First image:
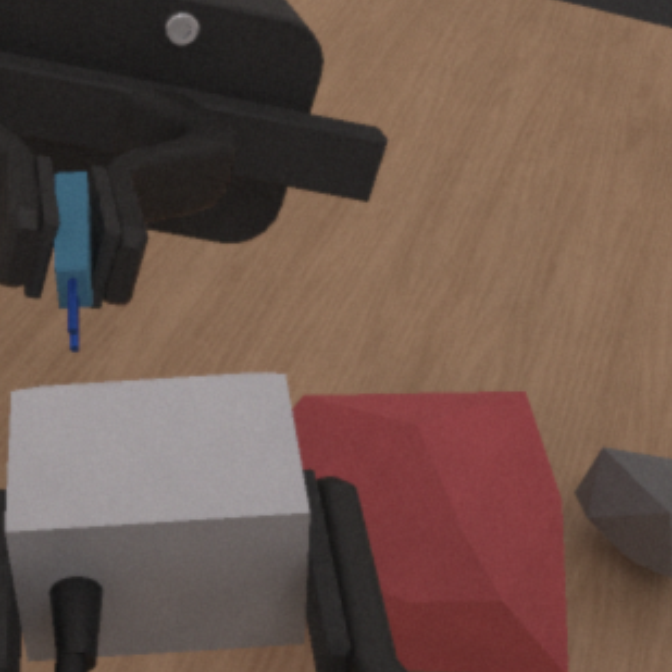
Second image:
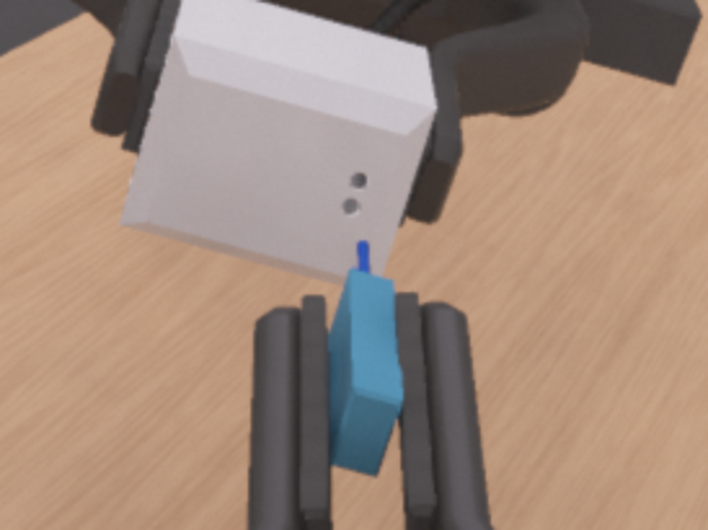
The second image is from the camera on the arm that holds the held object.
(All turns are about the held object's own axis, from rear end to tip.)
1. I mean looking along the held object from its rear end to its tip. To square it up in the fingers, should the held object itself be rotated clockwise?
No
